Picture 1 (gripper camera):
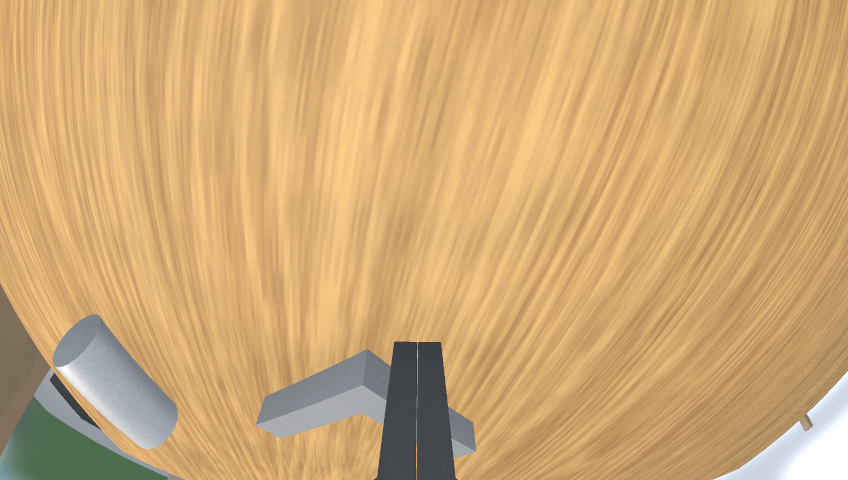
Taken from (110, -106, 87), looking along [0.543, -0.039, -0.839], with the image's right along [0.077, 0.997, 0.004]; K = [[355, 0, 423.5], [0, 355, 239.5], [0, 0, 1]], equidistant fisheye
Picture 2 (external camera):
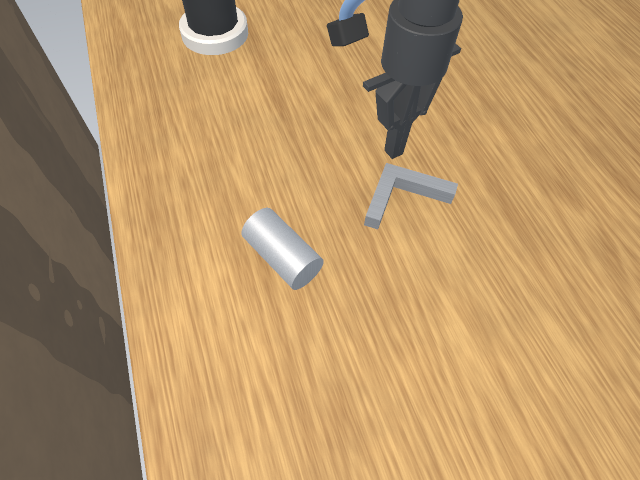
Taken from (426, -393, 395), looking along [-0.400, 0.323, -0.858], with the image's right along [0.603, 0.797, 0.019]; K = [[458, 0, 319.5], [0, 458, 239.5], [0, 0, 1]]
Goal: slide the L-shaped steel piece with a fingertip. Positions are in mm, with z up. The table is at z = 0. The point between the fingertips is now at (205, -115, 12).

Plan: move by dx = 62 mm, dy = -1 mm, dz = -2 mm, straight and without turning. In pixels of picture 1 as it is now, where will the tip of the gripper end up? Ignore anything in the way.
(426, 430)

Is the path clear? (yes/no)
no

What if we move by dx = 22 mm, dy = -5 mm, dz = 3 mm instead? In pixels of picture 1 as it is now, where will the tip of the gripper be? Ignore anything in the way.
(409, 398)

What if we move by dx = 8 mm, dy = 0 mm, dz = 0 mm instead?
(419, 369)

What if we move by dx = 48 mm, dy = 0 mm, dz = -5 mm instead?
(427, 410)
